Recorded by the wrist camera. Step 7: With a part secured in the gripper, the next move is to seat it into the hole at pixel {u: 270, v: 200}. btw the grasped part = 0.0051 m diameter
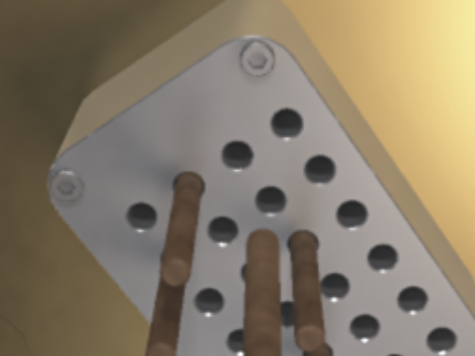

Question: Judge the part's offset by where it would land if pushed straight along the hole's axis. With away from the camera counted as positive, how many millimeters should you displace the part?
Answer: 10.2 mm
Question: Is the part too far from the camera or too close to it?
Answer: Too close to the camera, by 10.2 mm.
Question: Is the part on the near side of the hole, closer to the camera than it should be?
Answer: Yes
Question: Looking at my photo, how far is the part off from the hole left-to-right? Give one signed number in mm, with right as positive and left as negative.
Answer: -1.4 mm
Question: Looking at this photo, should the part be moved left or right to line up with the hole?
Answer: It should be moved right.
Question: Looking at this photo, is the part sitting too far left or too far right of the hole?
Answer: It's sitting too far left.
